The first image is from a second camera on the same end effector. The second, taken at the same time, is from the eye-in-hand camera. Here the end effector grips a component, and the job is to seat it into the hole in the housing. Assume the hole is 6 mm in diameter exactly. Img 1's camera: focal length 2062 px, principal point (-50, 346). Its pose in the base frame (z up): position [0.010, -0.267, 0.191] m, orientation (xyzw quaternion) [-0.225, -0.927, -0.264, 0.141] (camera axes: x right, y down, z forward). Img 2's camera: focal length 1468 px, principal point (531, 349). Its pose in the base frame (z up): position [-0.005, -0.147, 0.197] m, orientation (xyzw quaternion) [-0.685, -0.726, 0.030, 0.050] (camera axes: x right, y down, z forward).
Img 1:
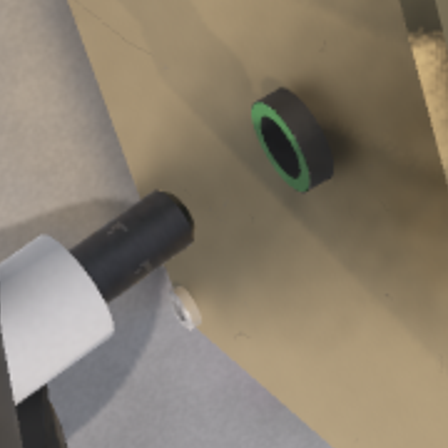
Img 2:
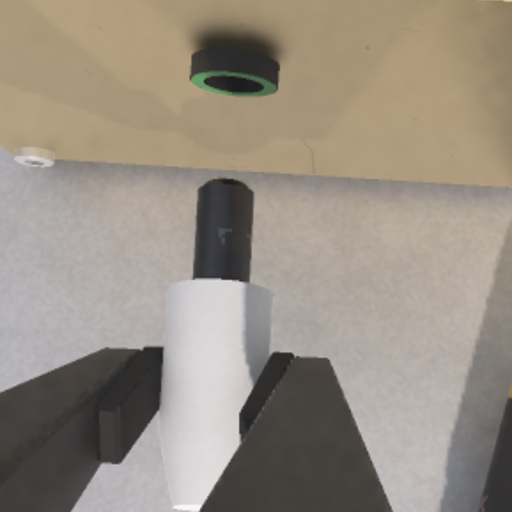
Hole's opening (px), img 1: (280, 147)
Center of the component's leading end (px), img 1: (180, 212)
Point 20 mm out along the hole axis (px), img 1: (77, 263)
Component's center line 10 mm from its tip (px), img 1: (85, 279)
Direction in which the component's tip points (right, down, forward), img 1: [0.80, -0.56, 0.20]
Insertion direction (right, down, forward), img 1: [0.86, -0.49, 0.14]
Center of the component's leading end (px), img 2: (226, 184)
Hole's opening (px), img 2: (234, 84)
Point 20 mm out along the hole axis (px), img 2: (218, 281)
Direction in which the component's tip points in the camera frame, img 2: [0.01, -0.98, 0.21]
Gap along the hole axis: 10.4 mm
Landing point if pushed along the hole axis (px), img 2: (234, 82)
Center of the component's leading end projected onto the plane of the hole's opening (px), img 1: (285, 151)
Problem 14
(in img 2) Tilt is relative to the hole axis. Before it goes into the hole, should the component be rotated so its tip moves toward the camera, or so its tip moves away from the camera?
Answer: It should be rotated so its tip moves toward the camera.
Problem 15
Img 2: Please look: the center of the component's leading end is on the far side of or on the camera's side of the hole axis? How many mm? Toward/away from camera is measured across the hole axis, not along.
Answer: 0.7 mm to the camera's side
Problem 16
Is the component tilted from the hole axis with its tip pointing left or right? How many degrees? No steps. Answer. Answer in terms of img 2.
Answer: 1° left
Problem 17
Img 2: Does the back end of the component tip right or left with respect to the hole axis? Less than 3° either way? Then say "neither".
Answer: neither
